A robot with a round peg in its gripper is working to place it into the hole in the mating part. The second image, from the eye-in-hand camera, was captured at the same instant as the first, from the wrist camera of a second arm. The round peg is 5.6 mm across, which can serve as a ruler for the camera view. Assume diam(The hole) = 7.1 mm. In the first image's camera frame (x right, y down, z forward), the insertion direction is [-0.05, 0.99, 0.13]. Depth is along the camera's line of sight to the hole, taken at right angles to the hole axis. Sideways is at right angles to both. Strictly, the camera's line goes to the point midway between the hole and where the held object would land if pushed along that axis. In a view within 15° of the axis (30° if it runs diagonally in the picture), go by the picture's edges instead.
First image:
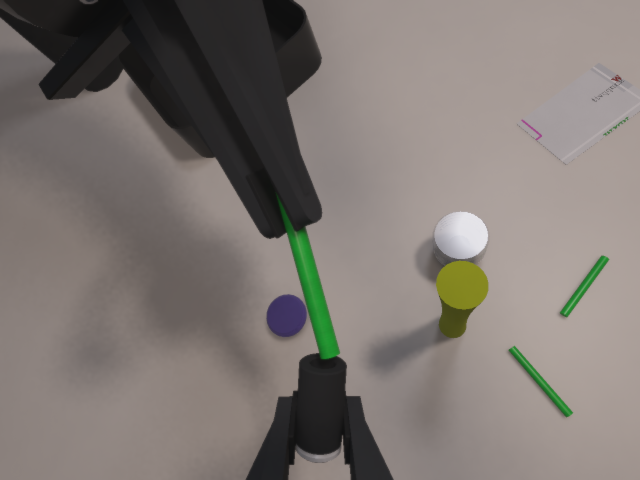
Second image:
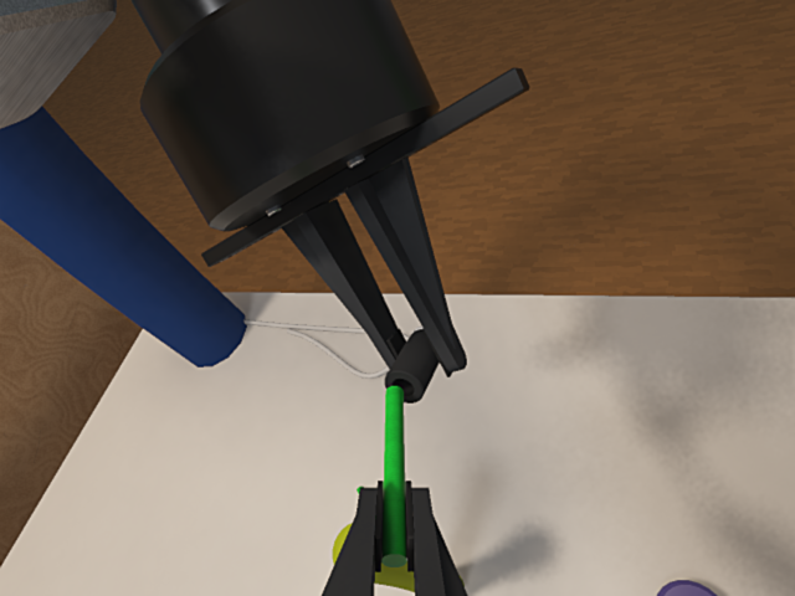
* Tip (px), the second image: (394, 392)
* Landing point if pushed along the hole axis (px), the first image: (329, 364)

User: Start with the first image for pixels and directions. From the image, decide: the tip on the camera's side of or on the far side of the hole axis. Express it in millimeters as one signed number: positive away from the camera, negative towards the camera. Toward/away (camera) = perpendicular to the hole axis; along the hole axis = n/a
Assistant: -1

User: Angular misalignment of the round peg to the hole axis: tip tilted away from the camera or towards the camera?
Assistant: Towards

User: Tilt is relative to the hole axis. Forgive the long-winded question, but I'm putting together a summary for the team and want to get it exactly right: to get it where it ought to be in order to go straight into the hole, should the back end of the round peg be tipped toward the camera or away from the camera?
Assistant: Toward
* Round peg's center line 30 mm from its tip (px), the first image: (301, 250)
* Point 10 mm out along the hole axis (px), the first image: (325, 327)
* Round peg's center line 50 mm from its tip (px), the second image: (394, 551)
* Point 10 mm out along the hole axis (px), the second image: (391, 410)
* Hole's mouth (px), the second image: (403, 388)
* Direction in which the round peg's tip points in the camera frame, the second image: [-0.01, -0.55, 0.83]
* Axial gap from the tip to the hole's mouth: 2 mm
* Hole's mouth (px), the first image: (323, 362)
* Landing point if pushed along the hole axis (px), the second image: (397, 387)

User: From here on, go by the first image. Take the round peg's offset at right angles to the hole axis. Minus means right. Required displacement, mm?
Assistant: 2 mm

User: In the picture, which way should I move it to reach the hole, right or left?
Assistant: left
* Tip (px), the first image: (330, 355)
